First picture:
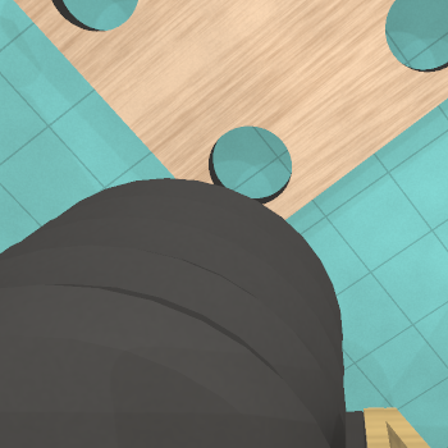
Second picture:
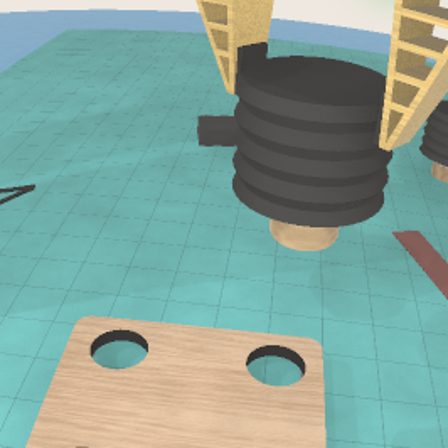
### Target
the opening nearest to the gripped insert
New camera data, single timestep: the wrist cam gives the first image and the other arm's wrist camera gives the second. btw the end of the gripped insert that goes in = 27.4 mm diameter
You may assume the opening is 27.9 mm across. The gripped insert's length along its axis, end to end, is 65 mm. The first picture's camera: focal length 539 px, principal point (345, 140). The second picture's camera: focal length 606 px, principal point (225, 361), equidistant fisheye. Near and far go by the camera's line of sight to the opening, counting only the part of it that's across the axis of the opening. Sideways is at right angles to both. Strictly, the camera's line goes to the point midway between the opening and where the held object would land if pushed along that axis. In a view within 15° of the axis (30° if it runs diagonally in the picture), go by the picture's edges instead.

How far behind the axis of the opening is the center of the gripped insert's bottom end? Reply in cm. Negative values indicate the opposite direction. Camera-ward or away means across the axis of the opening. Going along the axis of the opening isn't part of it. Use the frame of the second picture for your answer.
0.4
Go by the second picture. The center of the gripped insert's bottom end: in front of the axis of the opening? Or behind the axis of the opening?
behind
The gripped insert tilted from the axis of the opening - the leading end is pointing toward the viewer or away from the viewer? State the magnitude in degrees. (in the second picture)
3° away
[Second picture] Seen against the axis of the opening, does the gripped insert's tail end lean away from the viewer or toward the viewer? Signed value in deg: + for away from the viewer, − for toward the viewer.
-3
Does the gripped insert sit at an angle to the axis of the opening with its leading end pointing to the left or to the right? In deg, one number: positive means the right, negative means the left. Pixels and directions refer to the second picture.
2
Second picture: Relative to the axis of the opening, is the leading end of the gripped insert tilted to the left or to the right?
right
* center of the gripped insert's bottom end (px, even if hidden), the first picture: (204, 284)
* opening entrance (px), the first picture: (250, 166)
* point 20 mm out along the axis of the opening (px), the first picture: (240, 186)
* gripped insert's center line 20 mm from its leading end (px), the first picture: (178, 335)
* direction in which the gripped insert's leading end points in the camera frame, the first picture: [-0.03, -0.19, 0.98]
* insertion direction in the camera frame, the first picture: [-0.03, -0.24, 0.97]
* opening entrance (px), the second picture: (276, 365)
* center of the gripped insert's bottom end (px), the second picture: (303, 232)
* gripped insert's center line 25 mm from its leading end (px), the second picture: (309, 177)
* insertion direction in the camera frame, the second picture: [-0.06, 0.73, 0.68]
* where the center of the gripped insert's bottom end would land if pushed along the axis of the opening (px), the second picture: (283, 359)
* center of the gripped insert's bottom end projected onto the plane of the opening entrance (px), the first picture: (250, 181)
